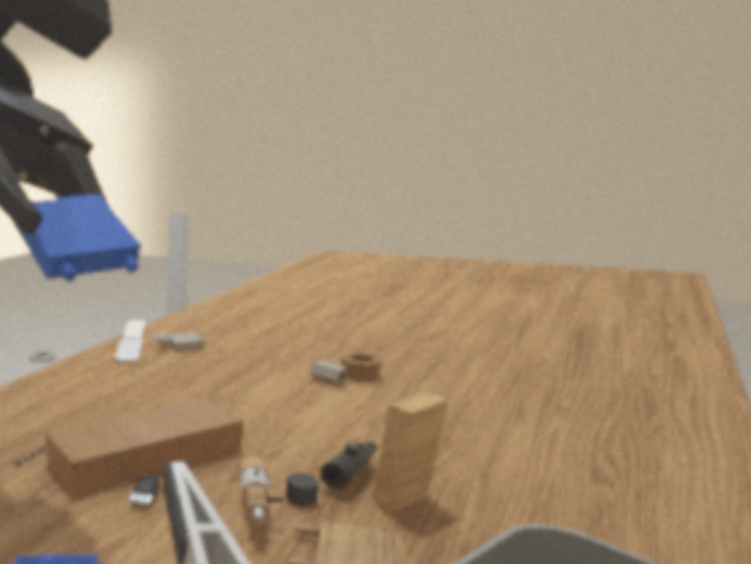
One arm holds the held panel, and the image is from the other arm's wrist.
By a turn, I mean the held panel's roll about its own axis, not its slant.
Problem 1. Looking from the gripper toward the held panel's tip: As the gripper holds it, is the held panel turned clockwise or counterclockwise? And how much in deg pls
clockwise, 24 deg
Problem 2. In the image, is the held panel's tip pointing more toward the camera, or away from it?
toward
